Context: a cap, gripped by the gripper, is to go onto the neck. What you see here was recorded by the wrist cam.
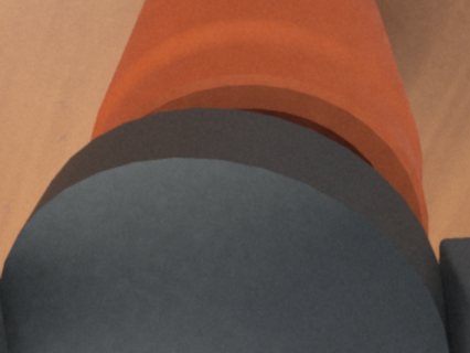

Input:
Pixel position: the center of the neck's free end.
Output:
(251, 237)

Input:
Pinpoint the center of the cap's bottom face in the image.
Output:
(229, 289)

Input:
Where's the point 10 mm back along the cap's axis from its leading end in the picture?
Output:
(215, 346)

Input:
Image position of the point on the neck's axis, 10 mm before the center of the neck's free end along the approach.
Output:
(249, 283)

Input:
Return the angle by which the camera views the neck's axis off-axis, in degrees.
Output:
37

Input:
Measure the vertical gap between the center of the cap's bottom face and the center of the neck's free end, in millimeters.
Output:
12

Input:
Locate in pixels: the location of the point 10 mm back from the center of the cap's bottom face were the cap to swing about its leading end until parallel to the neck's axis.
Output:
(224, 344)

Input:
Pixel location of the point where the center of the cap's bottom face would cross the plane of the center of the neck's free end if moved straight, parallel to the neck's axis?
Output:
(233, 235)

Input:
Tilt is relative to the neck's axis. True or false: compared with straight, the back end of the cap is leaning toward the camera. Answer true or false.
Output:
false

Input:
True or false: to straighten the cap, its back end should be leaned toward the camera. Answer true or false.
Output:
true

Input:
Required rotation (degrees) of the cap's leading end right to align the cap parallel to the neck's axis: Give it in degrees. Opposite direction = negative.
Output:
-7

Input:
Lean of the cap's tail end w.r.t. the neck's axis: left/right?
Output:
Left

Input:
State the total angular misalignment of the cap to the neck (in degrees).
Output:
7

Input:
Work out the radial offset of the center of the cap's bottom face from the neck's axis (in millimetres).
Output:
3
